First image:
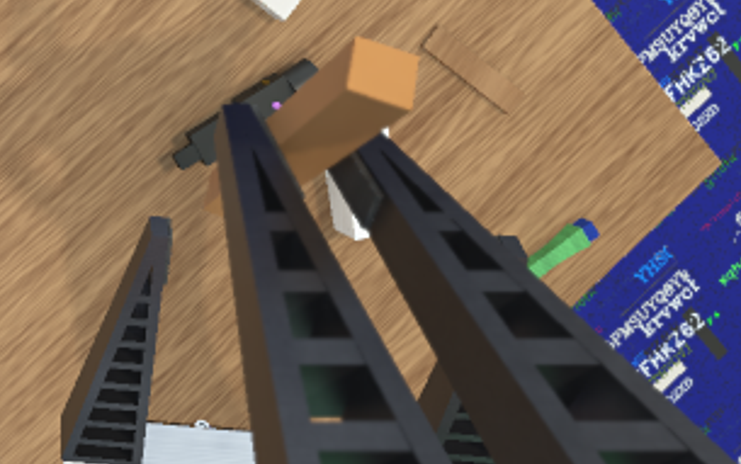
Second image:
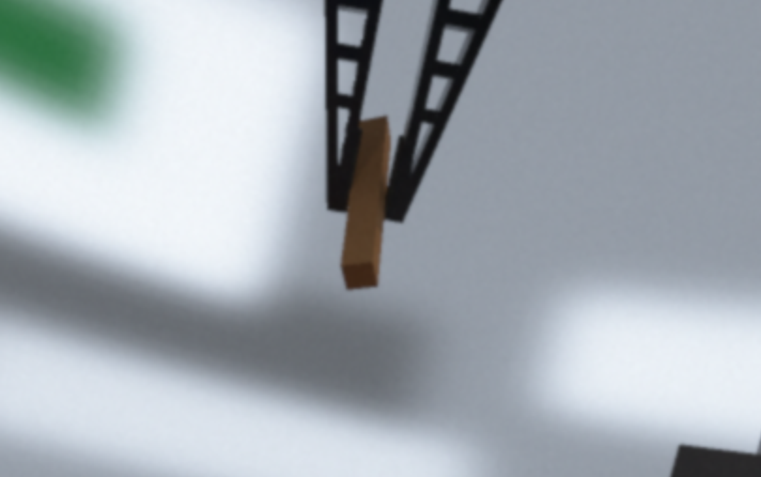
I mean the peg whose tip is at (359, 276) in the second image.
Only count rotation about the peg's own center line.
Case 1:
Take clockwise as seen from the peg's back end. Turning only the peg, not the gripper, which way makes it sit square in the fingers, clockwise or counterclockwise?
Counterclockwise

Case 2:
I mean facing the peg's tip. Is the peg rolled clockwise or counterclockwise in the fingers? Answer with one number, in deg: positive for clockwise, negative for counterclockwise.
-22

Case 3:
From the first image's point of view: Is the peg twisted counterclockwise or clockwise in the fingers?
Clockwise

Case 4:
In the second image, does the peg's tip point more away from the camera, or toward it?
Toward
